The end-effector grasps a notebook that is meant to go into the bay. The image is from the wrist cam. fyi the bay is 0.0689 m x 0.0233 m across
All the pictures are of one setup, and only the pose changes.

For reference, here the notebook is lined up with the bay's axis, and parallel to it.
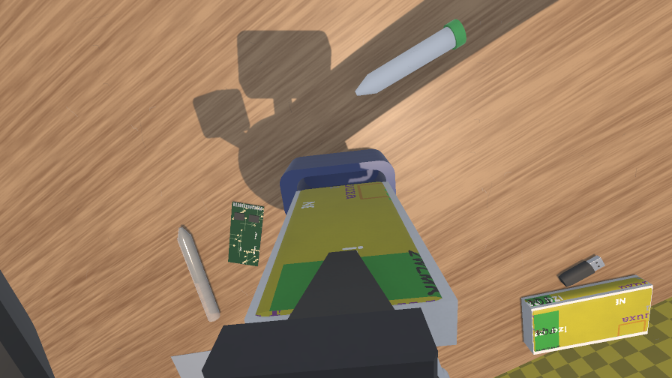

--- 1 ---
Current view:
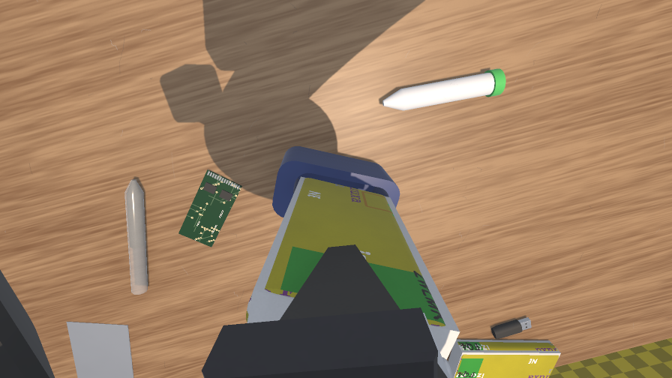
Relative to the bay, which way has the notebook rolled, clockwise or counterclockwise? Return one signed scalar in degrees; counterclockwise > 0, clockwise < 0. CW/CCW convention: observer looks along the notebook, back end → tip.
0

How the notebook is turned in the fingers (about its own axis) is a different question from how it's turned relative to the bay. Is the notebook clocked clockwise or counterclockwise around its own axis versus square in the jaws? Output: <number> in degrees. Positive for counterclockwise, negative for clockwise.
-20

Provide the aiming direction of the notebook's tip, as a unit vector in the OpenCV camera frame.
[0.00, -0.32, 0.95]

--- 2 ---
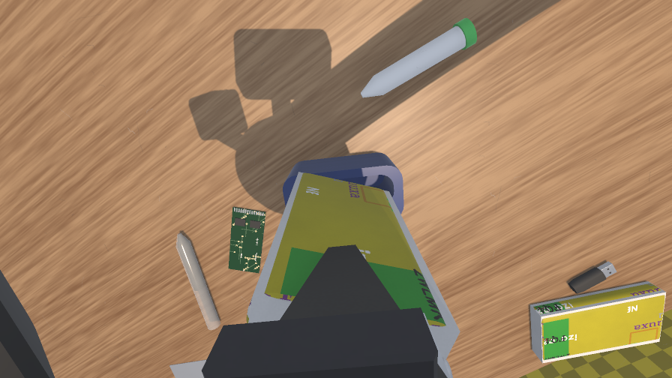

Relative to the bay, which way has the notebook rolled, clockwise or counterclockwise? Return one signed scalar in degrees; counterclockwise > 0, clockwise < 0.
-19

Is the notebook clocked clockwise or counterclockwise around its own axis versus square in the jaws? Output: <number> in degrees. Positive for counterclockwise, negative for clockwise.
-19

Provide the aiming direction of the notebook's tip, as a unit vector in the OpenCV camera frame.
[-0.01, -0.36, 0.93]

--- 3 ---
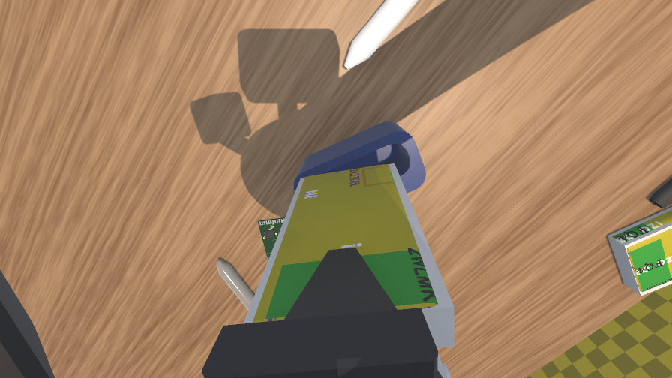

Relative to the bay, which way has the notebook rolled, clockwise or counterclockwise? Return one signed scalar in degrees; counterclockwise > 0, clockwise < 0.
-14

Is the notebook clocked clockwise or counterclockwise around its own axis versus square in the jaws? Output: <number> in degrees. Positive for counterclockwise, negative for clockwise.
4

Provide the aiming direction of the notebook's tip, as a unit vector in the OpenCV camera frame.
[0.04, -0.42, 0.90]

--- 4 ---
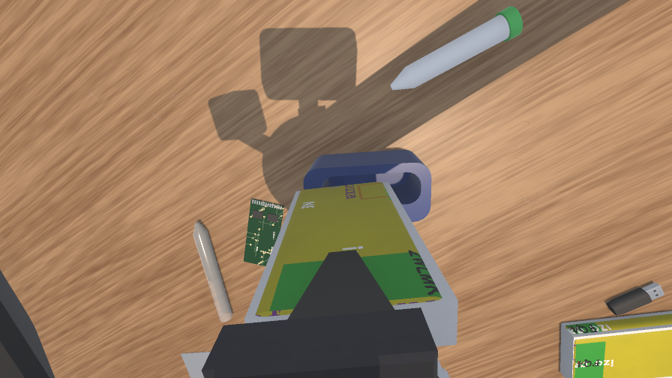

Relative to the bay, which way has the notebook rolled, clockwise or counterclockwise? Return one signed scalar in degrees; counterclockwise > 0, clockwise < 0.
2

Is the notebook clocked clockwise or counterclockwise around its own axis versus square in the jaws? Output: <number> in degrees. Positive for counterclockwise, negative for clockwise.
0

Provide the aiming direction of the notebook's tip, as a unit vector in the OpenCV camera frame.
[0.00, -0.32, 0.95]

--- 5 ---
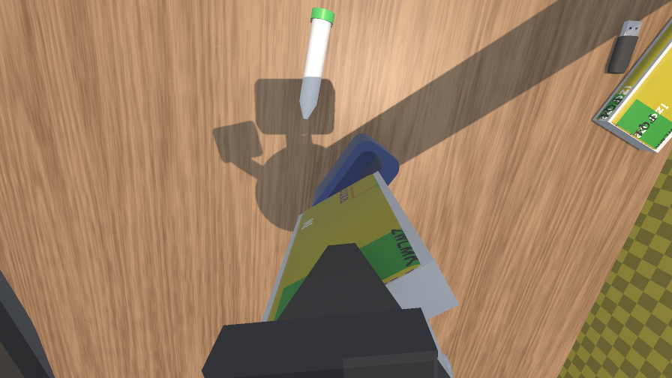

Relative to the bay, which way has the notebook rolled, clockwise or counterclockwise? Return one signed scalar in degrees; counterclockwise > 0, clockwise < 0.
-24

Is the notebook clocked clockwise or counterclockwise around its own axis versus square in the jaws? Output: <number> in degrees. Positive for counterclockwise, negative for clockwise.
24

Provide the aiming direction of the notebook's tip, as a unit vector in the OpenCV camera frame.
[0.01, -0.27, 0.96]

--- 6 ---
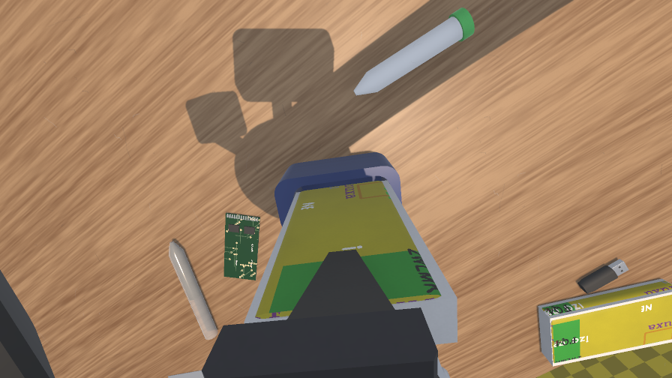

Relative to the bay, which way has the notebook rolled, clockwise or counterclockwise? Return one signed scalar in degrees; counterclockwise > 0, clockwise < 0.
0

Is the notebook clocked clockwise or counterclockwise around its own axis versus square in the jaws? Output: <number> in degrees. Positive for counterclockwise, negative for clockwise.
2

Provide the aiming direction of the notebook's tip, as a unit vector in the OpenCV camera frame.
[0.00, -0.32, 0.95]
